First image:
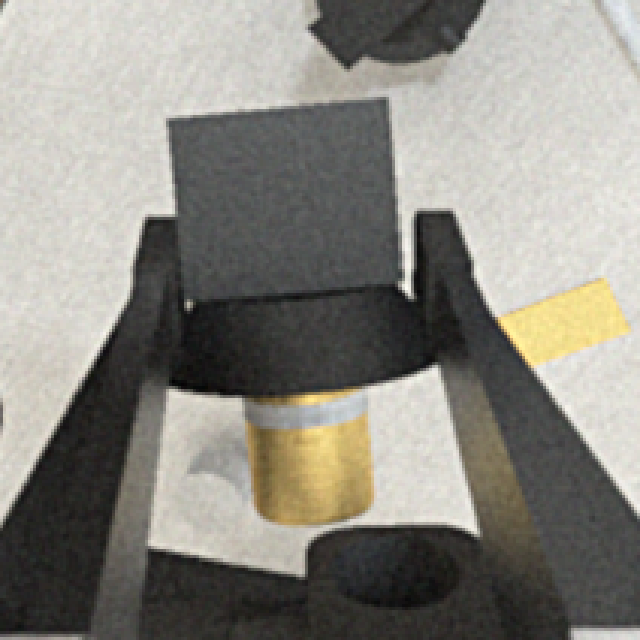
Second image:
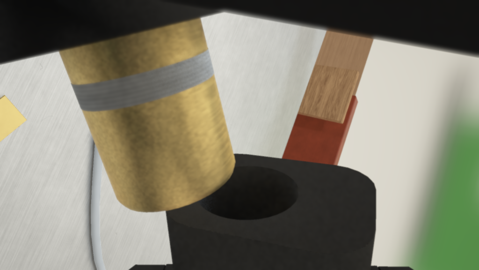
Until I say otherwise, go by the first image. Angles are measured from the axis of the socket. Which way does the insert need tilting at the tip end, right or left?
Left

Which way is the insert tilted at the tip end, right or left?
Right

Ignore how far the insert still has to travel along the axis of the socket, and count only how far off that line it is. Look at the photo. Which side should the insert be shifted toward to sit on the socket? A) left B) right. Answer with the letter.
B

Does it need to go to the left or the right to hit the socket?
right

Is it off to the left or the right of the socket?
left

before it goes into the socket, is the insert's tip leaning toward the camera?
yes

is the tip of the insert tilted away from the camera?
no

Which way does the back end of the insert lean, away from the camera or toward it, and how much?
Away from the camera, 10 degrees.

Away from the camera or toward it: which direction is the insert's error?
Away from the camera.

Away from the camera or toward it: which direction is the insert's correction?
Toward the camera.

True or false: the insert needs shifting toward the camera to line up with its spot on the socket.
True
